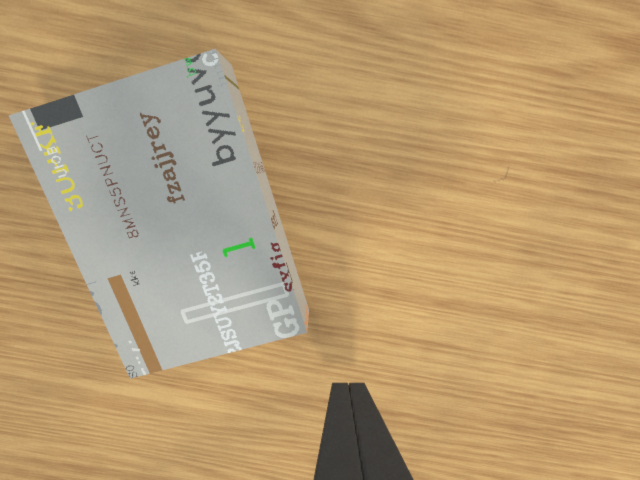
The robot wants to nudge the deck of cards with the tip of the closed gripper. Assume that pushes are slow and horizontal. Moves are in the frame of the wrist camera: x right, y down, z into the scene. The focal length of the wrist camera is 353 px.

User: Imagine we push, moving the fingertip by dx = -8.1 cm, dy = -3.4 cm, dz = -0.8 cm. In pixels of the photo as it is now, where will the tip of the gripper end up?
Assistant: (123, 308)

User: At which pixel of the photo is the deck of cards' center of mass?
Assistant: (179, 226)

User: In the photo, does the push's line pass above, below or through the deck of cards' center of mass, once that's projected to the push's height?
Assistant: Below it

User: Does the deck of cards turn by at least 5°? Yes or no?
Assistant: Yes

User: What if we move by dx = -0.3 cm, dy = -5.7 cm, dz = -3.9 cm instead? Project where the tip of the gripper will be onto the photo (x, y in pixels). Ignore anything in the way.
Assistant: (346, 247)

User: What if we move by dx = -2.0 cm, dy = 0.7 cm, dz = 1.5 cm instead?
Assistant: (297, 395)

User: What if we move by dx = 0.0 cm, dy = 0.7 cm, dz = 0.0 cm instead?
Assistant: (347, 413)
